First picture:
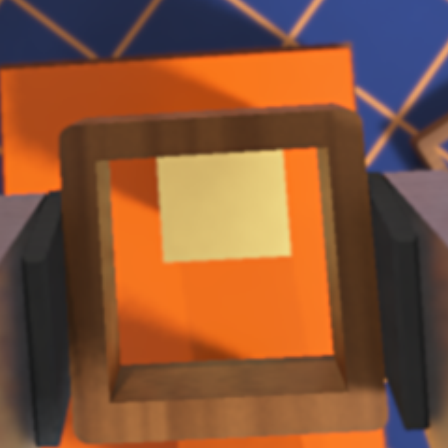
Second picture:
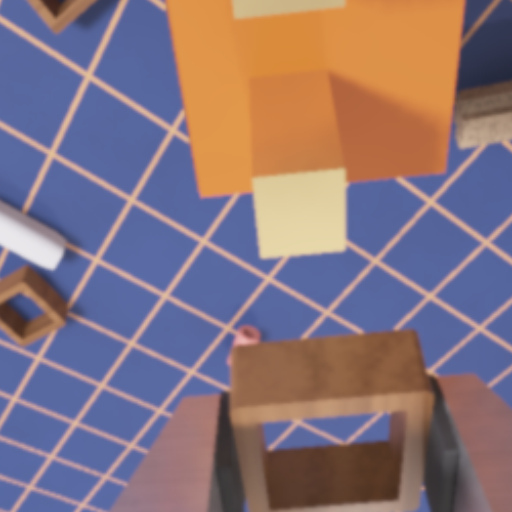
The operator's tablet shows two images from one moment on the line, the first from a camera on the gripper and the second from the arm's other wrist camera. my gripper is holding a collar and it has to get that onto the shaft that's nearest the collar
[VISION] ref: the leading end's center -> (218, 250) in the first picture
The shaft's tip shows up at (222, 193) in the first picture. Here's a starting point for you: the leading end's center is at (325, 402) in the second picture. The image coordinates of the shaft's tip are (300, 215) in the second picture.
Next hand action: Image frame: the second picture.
It's lined up and straight, so push it straight on.
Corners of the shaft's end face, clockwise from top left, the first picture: (155, 133), (280, 125), (290, 255), (163, 262)
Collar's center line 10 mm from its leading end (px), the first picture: (219, 266)
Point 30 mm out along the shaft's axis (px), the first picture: (224, 219)
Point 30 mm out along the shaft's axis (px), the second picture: (309, 298)
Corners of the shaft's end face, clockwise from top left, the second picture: (252, 178), (345, 168), (345, 250), (260, 258)
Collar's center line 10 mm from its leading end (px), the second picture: (330, 443)
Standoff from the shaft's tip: 59 mm
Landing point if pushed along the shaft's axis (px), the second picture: (305, 217)
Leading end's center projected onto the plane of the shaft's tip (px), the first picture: (215, 190)
